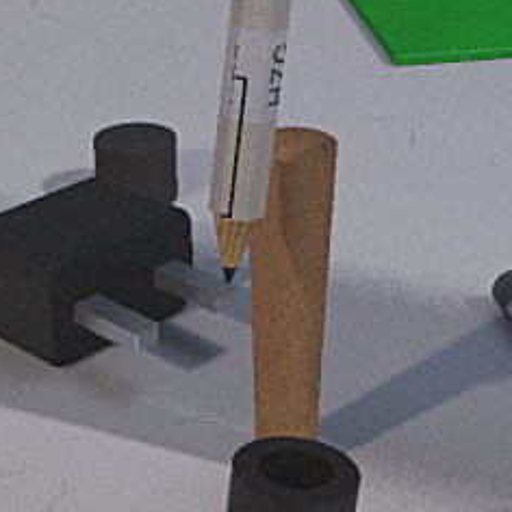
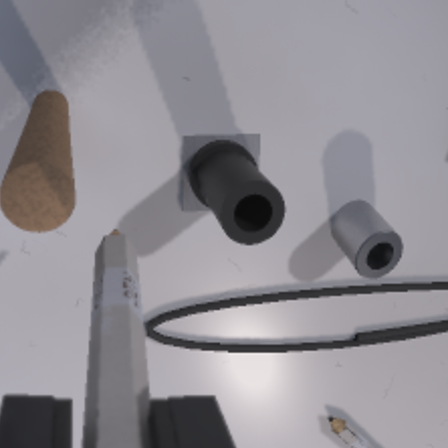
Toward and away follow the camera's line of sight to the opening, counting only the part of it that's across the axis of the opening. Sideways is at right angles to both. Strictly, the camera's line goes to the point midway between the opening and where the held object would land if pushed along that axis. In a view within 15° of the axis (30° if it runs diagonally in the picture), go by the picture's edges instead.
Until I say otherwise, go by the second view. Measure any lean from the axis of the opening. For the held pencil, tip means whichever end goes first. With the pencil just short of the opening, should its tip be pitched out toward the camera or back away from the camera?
Out toward the camera

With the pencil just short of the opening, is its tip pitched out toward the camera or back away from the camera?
Back away from the camera

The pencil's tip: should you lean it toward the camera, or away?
toward

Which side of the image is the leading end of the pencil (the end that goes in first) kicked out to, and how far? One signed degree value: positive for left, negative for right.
-1.9°

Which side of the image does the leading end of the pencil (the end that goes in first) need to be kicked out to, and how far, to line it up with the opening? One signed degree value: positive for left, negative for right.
1.9°

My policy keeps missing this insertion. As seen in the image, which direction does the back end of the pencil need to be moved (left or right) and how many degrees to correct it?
Right, 1.9 degrees

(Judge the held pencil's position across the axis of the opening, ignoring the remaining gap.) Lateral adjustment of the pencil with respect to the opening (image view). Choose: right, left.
Right

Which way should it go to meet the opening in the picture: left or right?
Right

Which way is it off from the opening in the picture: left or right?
Left
